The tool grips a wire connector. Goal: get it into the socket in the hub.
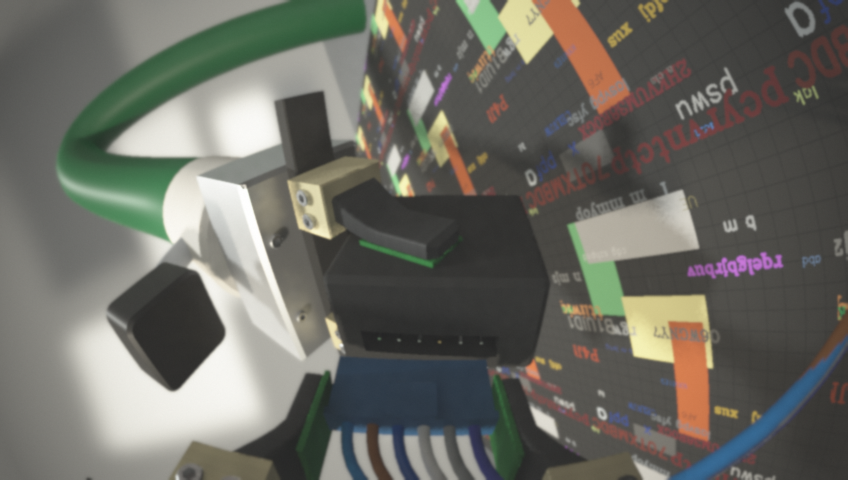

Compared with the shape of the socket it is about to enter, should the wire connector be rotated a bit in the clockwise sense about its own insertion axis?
No
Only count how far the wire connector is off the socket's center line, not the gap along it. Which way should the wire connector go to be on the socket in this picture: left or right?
right
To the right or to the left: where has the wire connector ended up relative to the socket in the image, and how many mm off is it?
To the left, 3.4 mm
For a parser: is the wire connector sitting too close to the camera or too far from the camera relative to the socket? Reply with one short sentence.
It is too far from the camera.
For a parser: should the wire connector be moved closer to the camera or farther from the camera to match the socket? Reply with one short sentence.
It should be moved closer to the camera.
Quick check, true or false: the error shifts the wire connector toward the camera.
False
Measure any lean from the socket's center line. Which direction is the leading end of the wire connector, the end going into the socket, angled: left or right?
left
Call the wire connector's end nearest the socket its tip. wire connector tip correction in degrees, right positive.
7
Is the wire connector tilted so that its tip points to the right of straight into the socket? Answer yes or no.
no
